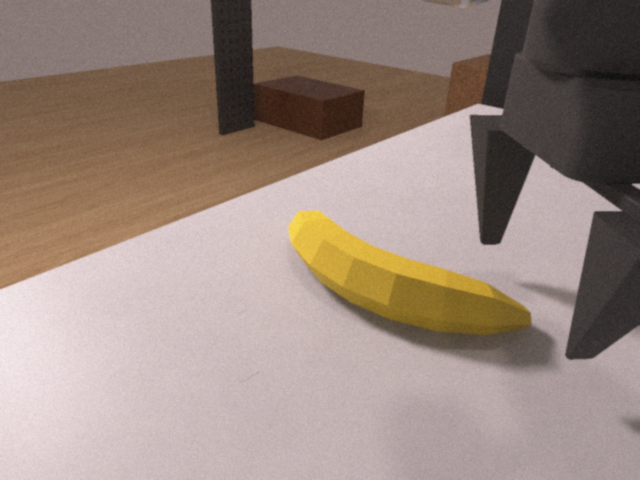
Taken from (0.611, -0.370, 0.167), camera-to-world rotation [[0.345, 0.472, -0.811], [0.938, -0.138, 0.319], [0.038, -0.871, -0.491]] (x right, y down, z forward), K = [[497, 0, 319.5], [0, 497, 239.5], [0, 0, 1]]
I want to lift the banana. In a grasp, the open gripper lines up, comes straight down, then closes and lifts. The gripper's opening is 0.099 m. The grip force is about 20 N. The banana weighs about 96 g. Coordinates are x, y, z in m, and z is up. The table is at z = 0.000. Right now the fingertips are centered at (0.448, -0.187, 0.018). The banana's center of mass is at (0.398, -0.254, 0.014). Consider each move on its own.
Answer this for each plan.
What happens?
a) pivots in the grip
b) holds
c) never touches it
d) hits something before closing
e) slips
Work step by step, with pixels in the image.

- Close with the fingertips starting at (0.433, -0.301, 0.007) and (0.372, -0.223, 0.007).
Open fingertips: (315, 333) and (397, 250)
Their height above the table: 0.007 m
Way in: clear.
The fingers overlap it by 0.023 m from their tips.
Width at the pads: 0.036 m
Once gripped, the pads press on it about 10° from head-on.
Weight: about 96 g
Center of mass: (372, 269), 0.010 m horizontally from the middle of where it's gripped
The pads can hold that.
Answer: b

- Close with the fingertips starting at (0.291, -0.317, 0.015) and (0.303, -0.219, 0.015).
Open fingertips: (225, 202) and (360, 194)
Their height above the table: 0.015 m
Way in: clear.
Between the pads: nothing. They close 0.017 m to the side of it.
Answer: c

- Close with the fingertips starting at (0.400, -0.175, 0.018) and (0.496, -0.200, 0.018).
Open fingertips: (490, 244) and (577, 356)
Their height above the table: 0.018 m
Way in: clear.
Between the pads: nothing. They close 0.004 m short of it.
Answer: c
